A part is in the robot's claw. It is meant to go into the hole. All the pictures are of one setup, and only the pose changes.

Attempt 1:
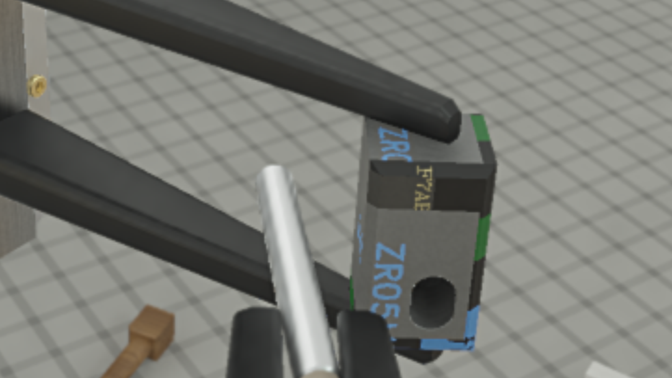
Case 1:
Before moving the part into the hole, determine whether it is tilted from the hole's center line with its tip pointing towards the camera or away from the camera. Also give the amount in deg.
towards, 1°

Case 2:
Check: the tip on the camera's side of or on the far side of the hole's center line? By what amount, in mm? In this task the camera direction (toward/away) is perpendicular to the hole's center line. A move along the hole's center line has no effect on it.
camera's side, 23.3 mm

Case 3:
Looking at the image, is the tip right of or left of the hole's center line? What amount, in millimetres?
left, 21.7 mm

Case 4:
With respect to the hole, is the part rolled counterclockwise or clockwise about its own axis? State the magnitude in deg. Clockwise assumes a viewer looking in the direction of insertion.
counterclockwise, 9°
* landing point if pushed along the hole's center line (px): (275, 187)
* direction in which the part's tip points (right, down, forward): [-0.12, -0.39, 0.91]

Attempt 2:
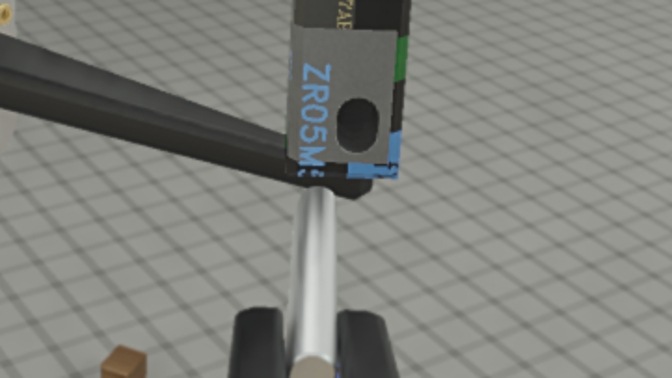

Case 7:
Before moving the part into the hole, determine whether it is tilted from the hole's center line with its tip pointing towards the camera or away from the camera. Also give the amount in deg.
away, 1°

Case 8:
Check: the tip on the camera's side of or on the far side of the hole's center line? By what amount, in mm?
far side, 1.7 mm

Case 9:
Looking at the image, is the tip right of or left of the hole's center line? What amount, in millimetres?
left, 8.1 mm

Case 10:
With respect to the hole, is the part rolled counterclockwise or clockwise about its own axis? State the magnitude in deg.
clockwise, 13°
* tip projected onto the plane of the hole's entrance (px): (309, 141)
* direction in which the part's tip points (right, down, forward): [0.04, -0.27, 0.96]

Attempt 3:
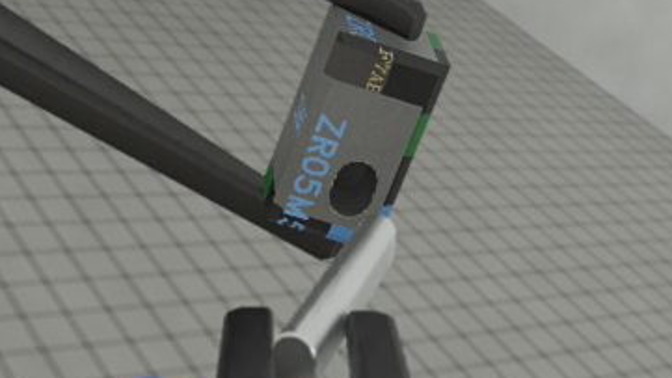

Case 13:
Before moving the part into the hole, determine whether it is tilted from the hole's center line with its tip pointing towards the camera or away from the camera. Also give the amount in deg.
away, 12°

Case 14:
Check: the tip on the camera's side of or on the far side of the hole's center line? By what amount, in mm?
camera's side, 0.1 mm

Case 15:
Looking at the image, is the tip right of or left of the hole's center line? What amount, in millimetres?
right, 1.9 mm

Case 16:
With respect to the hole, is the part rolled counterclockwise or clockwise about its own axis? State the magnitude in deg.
counterclockwise, 17°
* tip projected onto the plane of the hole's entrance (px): (364, 187)
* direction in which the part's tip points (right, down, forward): [0.30, -0.13, 0.94]

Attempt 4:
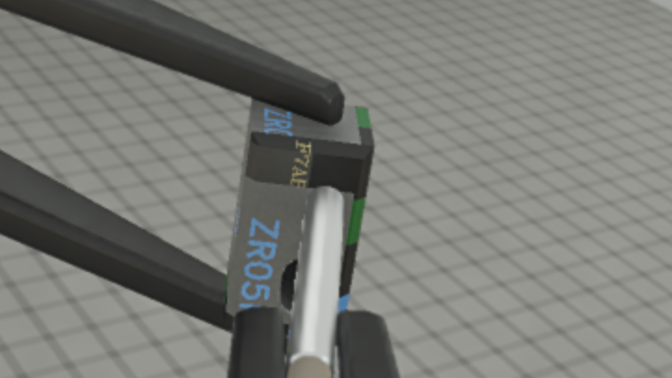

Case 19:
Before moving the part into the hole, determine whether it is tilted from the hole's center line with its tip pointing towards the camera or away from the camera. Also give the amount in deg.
away, 1°

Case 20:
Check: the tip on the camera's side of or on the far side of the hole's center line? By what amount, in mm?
camera's side, 15.3 mm

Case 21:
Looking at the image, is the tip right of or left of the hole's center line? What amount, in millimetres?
right, 3.9 mm

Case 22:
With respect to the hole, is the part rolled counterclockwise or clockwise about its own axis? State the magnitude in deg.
clockwise, 2°
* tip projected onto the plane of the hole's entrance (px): (322, 195)
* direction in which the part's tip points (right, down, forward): [0.08, -0.27, 0.96]

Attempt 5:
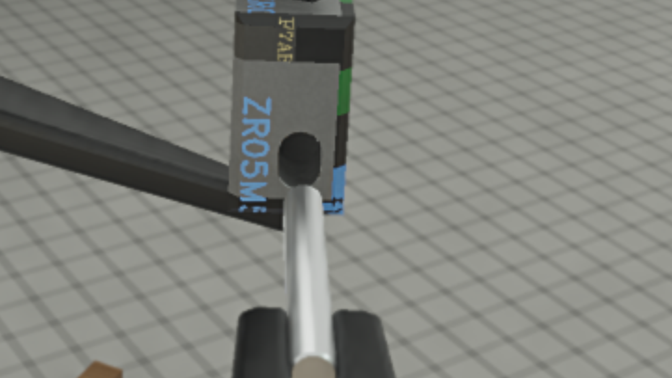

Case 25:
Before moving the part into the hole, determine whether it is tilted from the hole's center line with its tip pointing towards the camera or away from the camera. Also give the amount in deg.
0°

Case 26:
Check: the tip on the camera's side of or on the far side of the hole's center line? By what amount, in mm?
0.0 mm

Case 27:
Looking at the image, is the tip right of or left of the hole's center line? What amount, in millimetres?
0.0 mm

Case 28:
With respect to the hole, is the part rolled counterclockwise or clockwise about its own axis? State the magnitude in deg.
0°
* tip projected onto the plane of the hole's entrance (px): (299, 161)
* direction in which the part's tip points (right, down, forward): [-0.01, -0.28, 0.96]

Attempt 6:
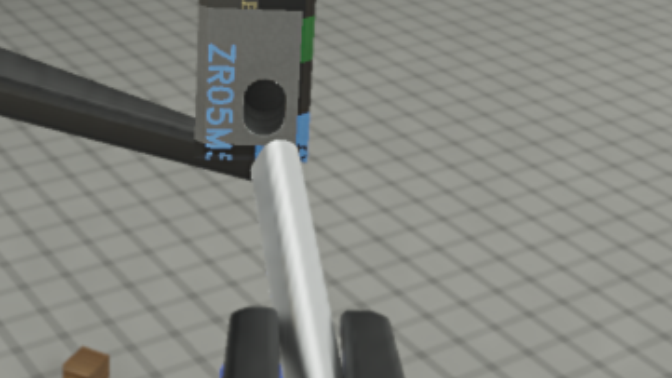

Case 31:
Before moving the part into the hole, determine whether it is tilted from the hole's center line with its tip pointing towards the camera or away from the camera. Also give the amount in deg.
towards, 18°

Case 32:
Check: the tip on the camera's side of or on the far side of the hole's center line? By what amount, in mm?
camera's side, 2.1 mm

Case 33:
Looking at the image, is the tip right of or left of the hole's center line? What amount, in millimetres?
right, 1.5 mm

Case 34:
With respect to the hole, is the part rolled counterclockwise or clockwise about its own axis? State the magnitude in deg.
clockwise, 23°
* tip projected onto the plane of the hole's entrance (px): (273, 96)
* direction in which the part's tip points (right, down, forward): [-0.12, -0.54, 0.83]

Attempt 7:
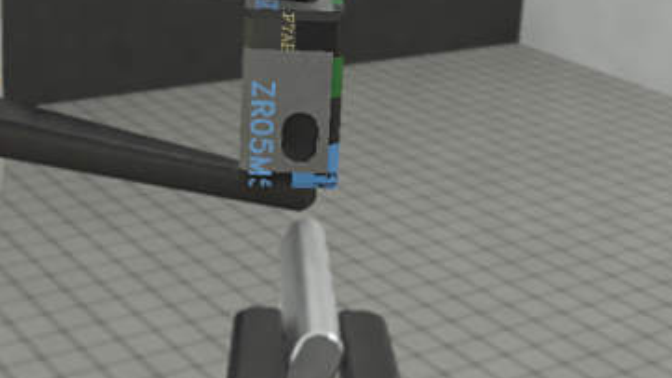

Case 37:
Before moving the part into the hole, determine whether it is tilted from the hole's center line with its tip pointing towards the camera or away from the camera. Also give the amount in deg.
away, 2°

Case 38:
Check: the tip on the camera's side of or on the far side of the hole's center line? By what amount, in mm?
far side, 0.2 mm

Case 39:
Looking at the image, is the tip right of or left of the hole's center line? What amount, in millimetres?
left, 1.5 mm

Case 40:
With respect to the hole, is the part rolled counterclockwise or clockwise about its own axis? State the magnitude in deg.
clockwise, 23°
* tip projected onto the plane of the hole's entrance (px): (291, 140)
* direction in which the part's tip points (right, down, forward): [-0.02, -0.10, 0.99]

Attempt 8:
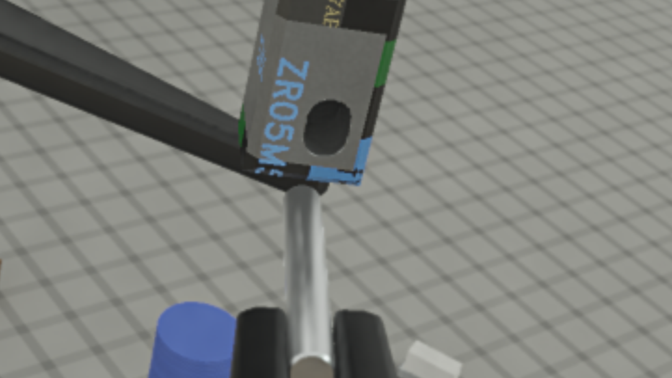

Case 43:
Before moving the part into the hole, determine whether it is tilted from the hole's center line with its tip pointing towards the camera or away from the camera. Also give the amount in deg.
away, 6°

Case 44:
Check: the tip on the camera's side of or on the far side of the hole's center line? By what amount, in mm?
far side, 7.2 mm

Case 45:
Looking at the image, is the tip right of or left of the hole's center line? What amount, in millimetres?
left, 5.9 mm

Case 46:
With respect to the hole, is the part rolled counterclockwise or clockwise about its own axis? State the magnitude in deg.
counterclockwise, 17°
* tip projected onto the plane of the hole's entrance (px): (297, 176)
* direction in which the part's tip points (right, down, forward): [-0.01, -0.28, 0.96]
